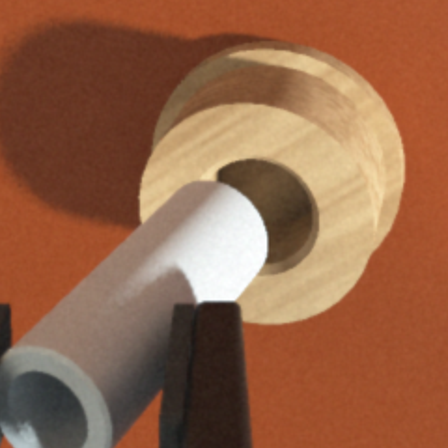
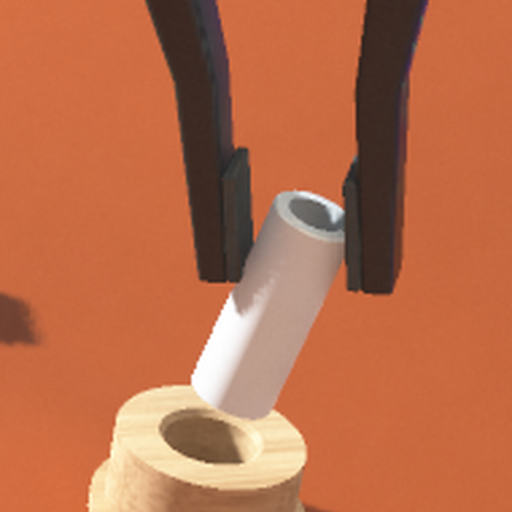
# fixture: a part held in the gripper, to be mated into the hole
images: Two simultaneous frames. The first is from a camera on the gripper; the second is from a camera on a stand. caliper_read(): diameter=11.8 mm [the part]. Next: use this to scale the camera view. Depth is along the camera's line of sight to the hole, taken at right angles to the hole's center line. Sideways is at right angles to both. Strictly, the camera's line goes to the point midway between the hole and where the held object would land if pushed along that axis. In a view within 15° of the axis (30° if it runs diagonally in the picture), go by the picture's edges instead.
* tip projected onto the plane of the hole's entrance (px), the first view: (236, 190)
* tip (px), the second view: (232, 393)
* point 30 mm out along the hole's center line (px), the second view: (244, 255)
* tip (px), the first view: (215, 232)
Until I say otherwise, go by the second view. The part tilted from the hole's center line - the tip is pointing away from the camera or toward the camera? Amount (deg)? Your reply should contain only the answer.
away, 0.6°
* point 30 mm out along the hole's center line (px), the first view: (183, 378)
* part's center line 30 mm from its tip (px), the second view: (312, 222)
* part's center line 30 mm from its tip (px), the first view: (56, 404)
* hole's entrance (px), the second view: (211, 436)
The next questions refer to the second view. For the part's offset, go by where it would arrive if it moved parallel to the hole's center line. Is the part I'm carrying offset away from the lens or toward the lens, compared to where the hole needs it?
It's offset toward the lens.
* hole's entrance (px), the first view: (254, 215)
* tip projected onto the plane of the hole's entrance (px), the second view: (221, 450)
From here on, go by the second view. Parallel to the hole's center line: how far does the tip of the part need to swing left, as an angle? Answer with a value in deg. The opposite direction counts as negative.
-12.2
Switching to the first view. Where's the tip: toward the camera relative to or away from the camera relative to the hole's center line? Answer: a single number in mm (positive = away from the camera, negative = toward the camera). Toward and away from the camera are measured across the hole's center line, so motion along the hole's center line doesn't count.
-1.9
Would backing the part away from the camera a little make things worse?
No
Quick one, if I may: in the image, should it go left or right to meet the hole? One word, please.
right
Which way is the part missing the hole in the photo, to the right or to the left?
It's missing it to the left.
